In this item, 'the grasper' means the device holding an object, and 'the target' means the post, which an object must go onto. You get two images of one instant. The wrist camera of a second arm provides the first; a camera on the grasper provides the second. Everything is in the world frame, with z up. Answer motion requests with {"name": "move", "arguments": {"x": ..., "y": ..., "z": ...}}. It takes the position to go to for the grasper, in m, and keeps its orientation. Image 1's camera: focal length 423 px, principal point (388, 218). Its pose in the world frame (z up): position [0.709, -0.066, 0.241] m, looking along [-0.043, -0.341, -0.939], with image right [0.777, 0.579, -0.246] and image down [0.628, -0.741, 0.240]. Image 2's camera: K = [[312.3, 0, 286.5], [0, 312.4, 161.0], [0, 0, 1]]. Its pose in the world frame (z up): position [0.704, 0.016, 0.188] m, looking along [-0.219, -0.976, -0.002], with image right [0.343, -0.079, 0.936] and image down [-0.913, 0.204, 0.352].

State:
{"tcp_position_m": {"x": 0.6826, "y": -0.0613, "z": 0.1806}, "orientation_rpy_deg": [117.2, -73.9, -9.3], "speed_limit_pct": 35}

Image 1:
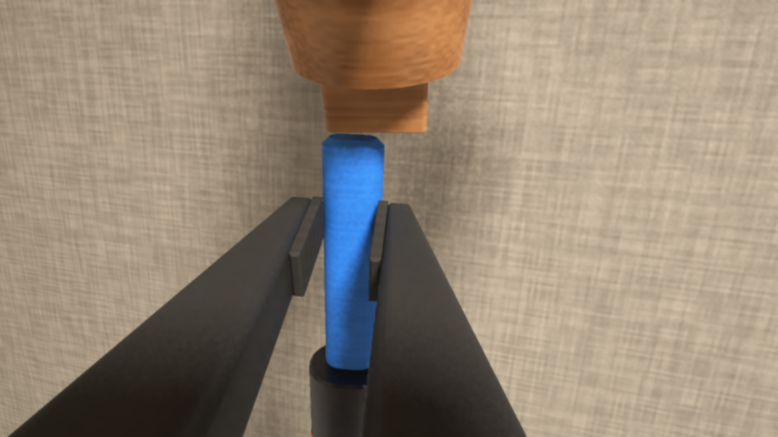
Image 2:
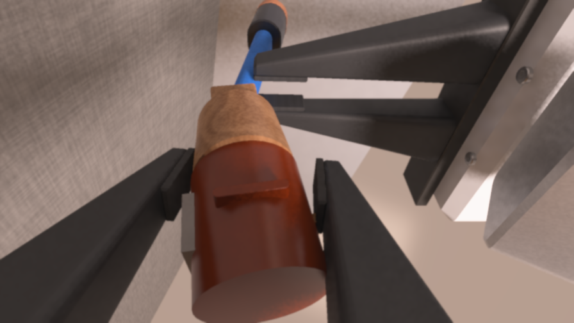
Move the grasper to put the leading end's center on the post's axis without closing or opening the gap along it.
{"name": "move", "arguments": {"x": 0.6790, "y": -0.0637, "z": 0.1815}}
